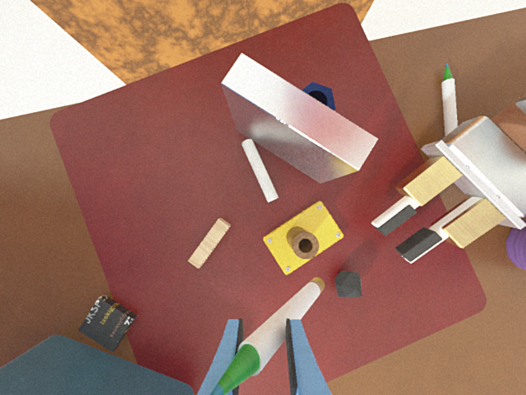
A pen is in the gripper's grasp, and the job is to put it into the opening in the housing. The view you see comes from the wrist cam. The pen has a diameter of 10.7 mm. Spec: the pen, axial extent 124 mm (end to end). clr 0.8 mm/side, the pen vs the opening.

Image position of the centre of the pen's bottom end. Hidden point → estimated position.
(318, 284)
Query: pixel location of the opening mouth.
(305, 245)
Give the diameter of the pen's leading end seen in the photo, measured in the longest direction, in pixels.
12
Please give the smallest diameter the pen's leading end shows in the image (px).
10
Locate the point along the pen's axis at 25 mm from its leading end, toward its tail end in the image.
(309, 293)
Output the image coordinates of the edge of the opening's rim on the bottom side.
(305, 253)
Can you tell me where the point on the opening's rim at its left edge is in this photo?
(298, 245)
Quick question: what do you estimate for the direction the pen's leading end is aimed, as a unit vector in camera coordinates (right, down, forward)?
[0.48, 0.14, 0.87]
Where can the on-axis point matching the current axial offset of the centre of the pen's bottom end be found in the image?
(308, 247)
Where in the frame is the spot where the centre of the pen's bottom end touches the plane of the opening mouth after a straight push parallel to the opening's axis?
(315, 280)
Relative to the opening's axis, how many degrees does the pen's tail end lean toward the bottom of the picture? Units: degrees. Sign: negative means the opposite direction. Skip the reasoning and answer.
-5.2
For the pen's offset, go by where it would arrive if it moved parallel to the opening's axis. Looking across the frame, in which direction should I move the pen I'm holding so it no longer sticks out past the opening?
To the left.
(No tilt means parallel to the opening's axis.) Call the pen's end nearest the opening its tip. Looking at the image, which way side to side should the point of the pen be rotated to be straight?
Left
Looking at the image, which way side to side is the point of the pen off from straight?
Right
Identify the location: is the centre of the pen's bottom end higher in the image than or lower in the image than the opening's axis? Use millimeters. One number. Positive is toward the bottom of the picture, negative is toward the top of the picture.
28.9
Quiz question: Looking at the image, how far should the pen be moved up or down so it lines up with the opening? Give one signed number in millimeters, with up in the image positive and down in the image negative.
+28.9 mm
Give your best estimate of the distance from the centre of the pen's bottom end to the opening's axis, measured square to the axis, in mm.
29.9
